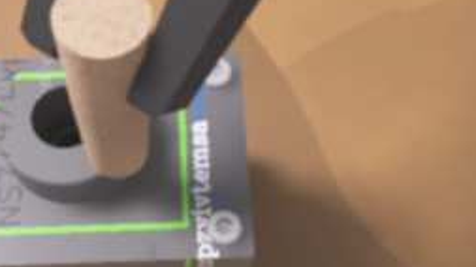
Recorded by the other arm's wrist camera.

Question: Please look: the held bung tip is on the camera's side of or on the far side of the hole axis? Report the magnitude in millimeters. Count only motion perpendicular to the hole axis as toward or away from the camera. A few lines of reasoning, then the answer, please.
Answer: Leading end at x=117, y=151, hole at x=65, y=116
Gap along the axis ≈ 3.4 mm
Pushed straight in, it lands at x=119, y=158
Its miss has a component of 54.6 px towards the camera
Scale that way ≈ 4.91 px/mm
Offset = 54.6 / 4.91 = 11.1 mm
Answer: Camera's side, 11.1 mm
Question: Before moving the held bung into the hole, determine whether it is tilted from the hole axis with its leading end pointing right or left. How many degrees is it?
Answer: Left, 3°
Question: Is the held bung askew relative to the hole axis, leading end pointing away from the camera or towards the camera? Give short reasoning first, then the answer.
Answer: If it were straight, the held bung would be seen about 25° from end-on
It's seen about 28° from end-on
Its rear end leans 28 - 25 = 3° away from the camera, so its leading end points towards the camera
Answer: Towards
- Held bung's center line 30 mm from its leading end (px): x=105, y=52
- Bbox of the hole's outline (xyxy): [30, 85, 100, 148]
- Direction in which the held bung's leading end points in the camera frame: [-0.03, 0.40, 0.92]
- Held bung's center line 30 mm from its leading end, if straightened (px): x=99, y=64
